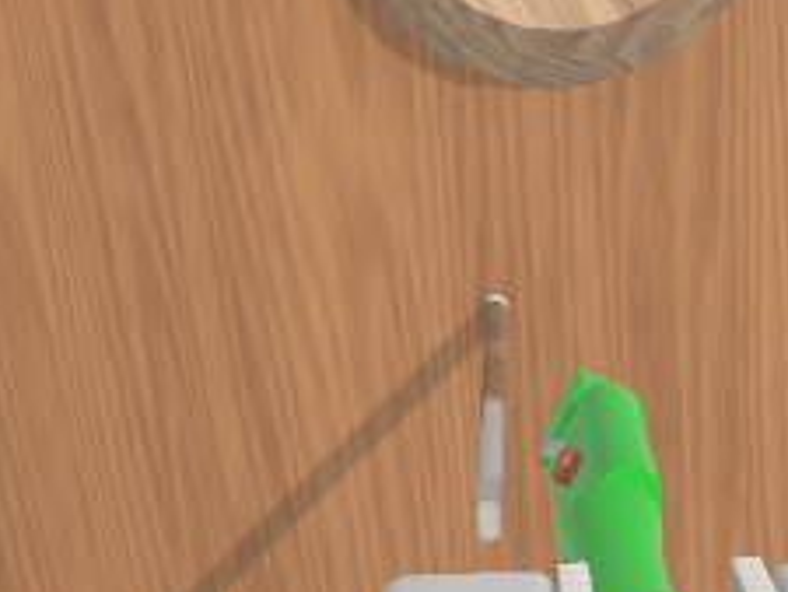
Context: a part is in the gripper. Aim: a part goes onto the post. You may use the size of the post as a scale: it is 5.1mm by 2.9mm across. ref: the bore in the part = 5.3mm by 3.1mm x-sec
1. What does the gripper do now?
Roll the part 28 deg anticlockwise, as seen from its back end. Shift the part 11.6 mm to the left and 14.9 mm toward the bottom of the picture. Then slide it straight on.
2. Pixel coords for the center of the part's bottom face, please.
(588, 420)
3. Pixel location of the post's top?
(489, 522)
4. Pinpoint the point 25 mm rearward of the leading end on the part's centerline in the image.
(600, 477)
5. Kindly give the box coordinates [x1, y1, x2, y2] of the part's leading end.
[537, 365, 639, 473]
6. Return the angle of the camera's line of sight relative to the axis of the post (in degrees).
17 deg
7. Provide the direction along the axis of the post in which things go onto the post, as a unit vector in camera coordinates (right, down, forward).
[-0.01, -0.38, 0.92]
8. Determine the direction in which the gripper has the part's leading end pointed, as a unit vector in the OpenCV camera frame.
[-0.01, -0.38, 0.92]
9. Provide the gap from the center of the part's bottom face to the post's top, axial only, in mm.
9.0 mm
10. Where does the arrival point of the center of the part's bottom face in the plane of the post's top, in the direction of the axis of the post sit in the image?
(584, 402)
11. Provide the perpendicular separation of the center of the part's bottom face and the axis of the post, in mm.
18.8 mm
